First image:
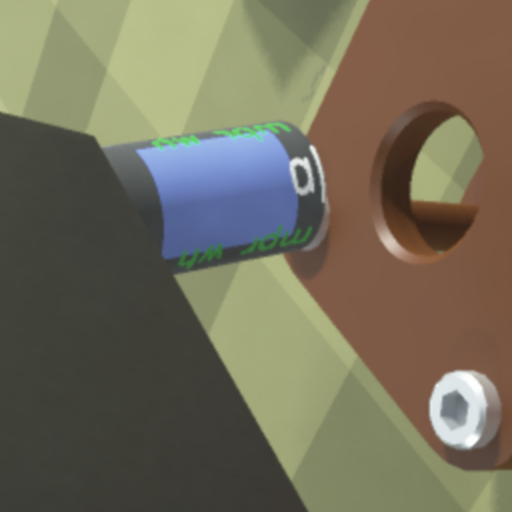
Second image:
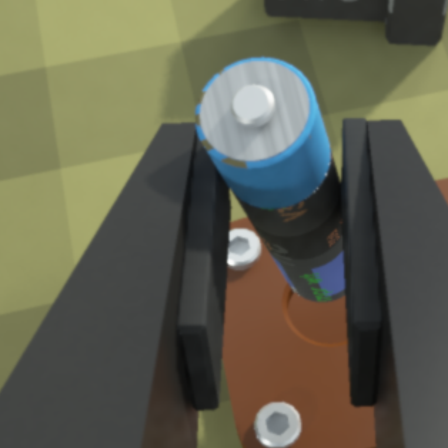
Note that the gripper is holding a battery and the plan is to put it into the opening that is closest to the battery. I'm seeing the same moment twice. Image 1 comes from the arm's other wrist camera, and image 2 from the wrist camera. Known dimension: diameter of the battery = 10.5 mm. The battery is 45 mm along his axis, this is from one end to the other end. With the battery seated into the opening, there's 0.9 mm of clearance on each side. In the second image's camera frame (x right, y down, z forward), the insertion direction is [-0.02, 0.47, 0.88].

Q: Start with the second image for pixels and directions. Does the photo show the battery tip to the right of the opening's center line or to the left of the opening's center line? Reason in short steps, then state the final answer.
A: Tip at (323, 264), opening at (329, 302)
Gap along the axis ≈ 13.6 mm
Pushed straight in, it lands at (322, 306)
Its miss has a component of 6.8 px to the left
Scale that way ≈ 6.97 px/mm
Offset = 6.8 / 6.97 = 1.0 mm
Answer: left

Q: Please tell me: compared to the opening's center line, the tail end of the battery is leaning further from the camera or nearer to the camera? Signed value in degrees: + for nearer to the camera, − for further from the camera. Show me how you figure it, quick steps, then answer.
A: Tip at (323, 264)
30 mm back along its center line: (283, 174)
If it were straight, that would be at (327, 133)
The difference has a component of 38.5 px nearer to the camera
At about 8.38 px/mm, that's 38.5 / 8.38 = 4.6 mm
Its tail end leans asin(4.6 / 30) = 9° that way, so its tip points further from the camera
Answer: 9

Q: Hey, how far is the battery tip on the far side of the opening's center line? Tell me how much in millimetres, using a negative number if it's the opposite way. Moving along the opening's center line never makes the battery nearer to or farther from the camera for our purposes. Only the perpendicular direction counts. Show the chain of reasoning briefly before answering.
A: The second image: tip at (323, 264), opening at (329, 302)
The first image: tip at (287, 185), opening at (423, 183)
Let g be the gap along the axis, d the offset away from the second image's camera, and s the offset to the right in the second image
s ≈ -1.0 mm
In the second image it looks 4.9 mm out along the axis: 0.4 g + 0.91 d + 0.01 s = 4.9
In the first image it looks 10.3 mm out along the axis: 0.74 g + 0.48 d - 0.47 s = 10.3
Solving: g = 13.7 mm, d = -0.6 mm
Answer: -0.6

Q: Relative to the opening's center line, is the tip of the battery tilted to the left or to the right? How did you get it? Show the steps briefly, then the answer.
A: Tip at (323, 264)
30 mm back along its center line: (283, 174)
If it were straight, that would be at (327, 133)
The difference has a component of 42.3 px to the left
At about 9.99 px/mm, that's 42.3 / 9.99 = 4.2 mm
Its tail end leans asin(4.2 / 30) = 8° that way, so its tip points to the right
Answer: right
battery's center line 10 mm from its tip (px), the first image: (180, 204)
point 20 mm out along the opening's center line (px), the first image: (223, 165)
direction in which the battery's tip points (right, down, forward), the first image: [0.90, -0.18, 0.40]
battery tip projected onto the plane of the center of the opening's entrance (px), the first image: (420, 196)

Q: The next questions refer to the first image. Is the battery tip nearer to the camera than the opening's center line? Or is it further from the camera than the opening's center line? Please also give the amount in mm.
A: further, 0.2 mm

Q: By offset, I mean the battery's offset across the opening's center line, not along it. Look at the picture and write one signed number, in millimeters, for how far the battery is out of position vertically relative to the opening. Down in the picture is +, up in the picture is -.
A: +1.2 mm

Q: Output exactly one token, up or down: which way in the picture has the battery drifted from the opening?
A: down
